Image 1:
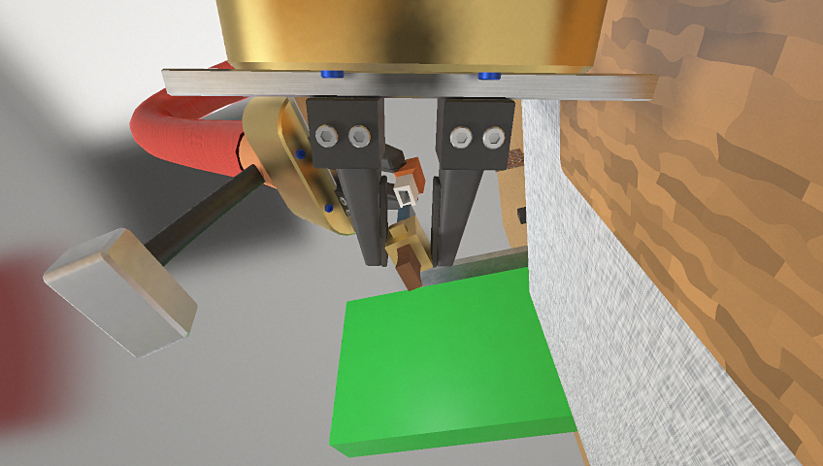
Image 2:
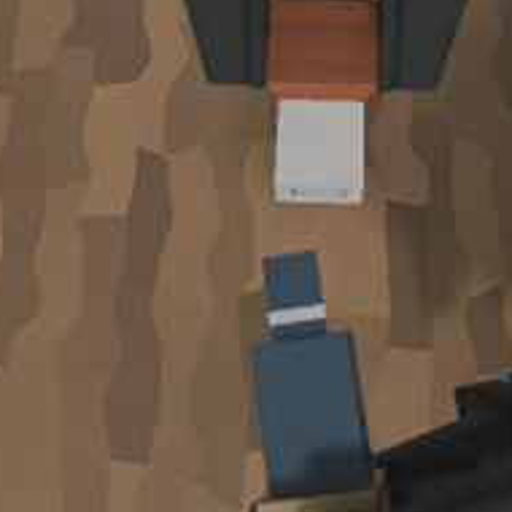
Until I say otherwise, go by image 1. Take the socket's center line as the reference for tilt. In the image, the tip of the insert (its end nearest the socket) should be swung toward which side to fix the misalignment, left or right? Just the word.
right
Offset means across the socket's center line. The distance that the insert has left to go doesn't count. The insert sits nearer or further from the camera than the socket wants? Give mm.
Further, 2 mm.
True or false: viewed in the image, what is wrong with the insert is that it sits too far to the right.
True
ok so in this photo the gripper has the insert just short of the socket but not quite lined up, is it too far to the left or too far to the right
too far to the right
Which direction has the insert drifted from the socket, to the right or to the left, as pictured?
It has drifted to the right.
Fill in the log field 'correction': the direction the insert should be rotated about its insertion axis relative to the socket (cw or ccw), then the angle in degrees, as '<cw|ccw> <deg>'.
cw 9
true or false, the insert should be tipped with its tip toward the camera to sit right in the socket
true
